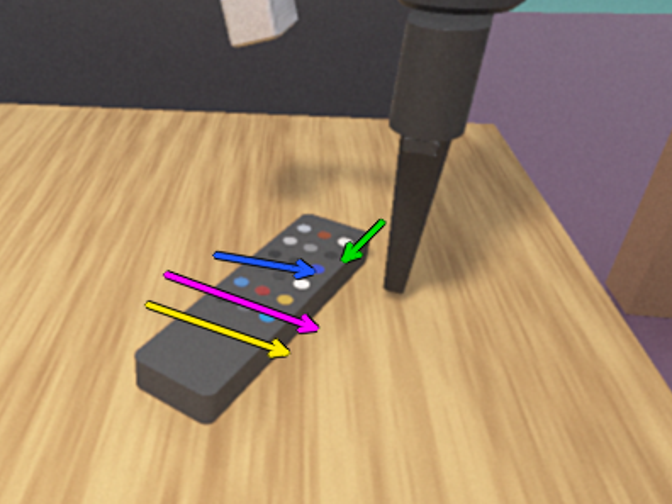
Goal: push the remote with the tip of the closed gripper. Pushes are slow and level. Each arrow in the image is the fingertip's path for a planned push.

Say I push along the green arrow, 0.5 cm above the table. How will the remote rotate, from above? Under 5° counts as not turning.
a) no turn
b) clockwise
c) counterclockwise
a
